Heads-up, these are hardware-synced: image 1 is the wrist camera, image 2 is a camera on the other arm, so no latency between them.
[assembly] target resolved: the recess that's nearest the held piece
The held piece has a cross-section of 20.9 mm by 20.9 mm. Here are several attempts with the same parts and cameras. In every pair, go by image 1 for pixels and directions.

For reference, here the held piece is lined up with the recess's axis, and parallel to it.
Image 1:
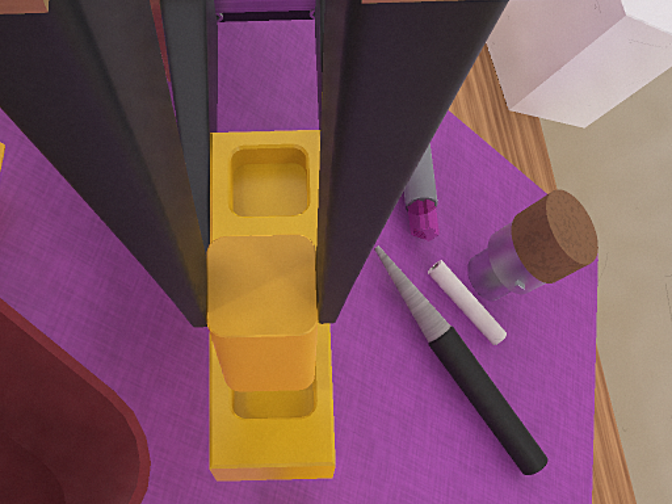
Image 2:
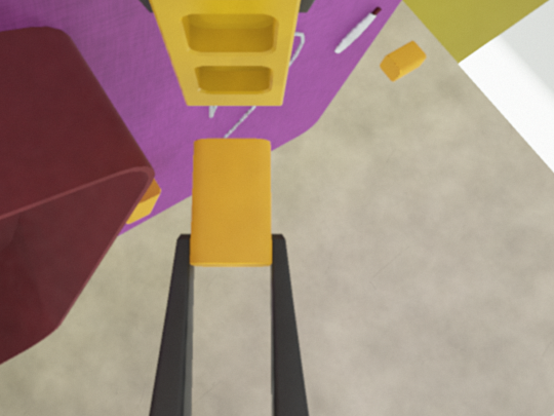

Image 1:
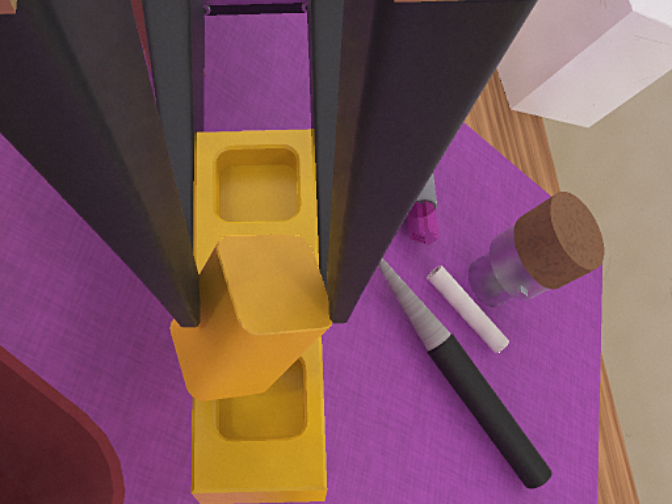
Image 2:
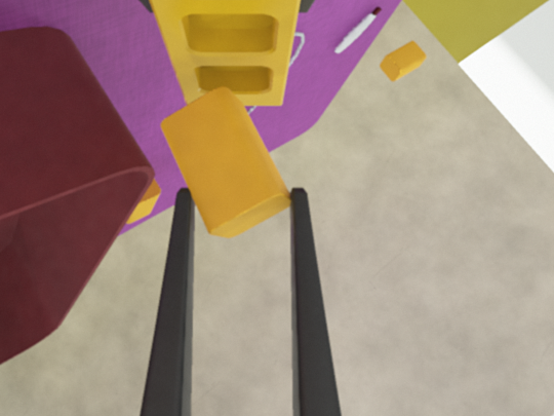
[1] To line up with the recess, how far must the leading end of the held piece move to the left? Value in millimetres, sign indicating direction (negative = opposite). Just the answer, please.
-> -7
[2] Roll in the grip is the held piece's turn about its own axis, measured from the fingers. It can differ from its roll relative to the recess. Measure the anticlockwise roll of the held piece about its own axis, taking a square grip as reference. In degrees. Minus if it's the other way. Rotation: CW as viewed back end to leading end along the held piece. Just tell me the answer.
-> 17
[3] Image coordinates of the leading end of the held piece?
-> [220, 355]
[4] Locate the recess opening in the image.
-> [259, 395]
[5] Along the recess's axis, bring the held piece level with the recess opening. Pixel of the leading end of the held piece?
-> [226, 373]
